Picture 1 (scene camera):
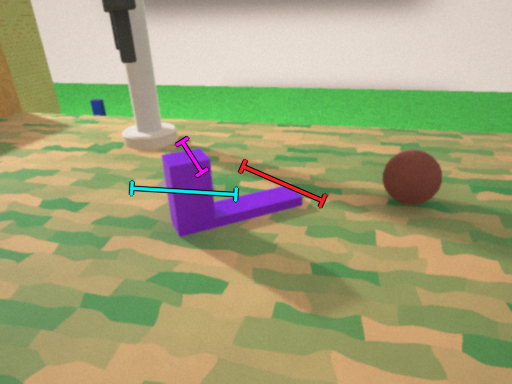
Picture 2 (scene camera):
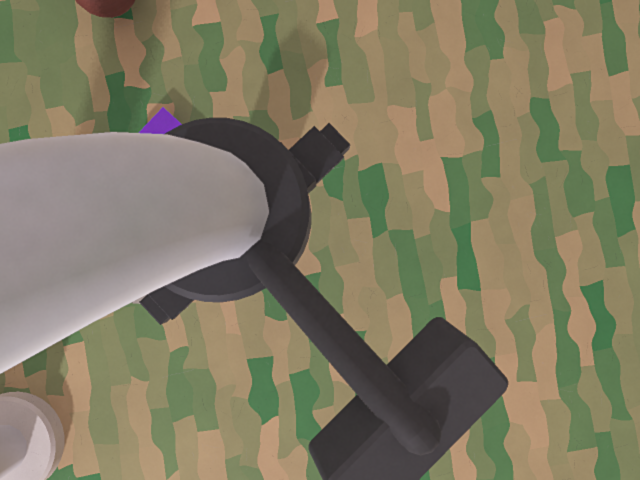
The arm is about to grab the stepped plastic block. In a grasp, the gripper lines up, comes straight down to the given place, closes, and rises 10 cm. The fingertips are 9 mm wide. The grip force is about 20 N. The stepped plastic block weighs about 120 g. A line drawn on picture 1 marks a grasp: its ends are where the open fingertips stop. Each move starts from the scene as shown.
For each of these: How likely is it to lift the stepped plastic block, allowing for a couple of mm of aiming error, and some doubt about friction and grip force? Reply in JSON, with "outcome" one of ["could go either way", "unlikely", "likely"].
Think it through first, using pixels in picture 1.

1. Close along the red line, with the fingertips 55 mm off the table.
Open fingertips: (242, 166) and (322, 200)
Way in: clear.
Between the pads: nothing. They close 34 mm to the side of it.
Answer: {"outcome": "unlikely"}

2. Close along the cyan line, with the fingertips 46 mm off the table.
Open fingertips: (131, 188) and (235, 194)
Way in: clear.
The fingers overlap it by 28 mm from their tips.
They meet a corner or a slope.
That's too steep for friction to hold.
Answer: {"outcome": "unlikely"}
